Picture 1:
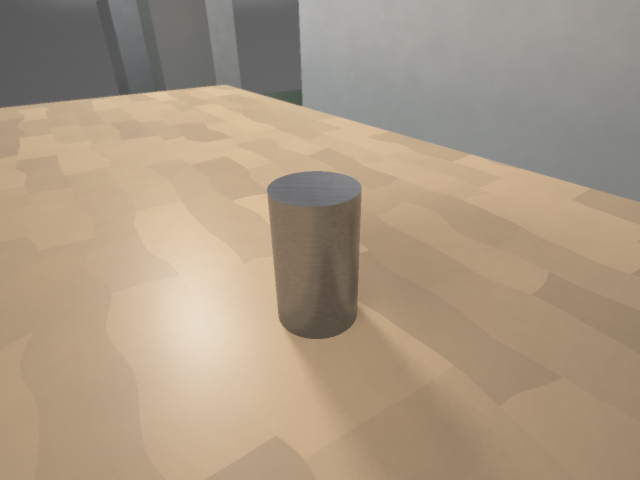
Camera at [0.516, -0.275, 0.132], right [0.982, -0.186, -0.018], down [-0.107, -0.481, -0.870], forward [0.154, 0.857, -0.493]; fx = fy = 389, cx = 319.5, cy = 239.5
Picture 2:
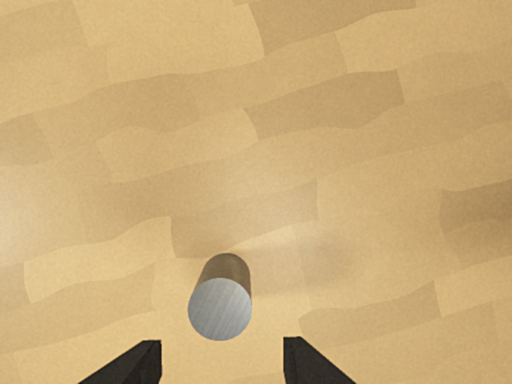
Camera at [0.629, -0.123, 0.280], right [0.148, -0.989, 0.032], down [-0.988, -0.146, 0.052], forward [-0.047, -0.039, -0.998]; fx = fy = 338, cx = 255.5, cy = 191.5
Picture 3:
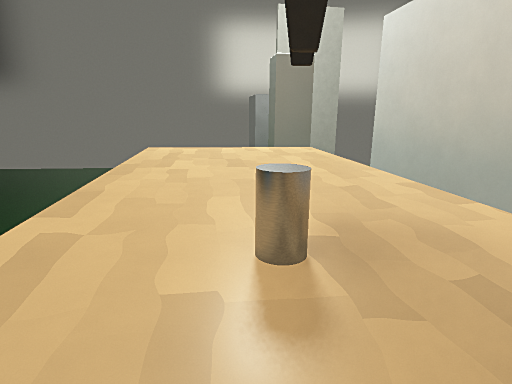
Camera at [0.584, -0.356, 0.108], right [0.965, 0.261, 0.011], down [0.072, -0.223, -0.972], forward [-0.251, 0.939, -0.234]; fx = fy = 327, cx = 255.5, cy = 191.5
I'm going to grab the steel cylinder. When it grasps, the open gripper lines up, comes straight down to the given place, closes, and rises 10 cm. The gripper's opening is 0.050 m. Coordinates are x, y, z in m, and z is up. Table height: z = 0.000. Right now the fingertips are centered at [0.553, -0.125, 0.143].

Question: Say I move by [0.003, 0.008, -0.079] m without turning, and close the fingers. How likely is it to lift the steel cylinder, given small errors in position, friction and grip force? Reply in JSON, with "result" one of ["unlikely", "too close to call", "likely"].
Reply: {"result": "too close to call"}
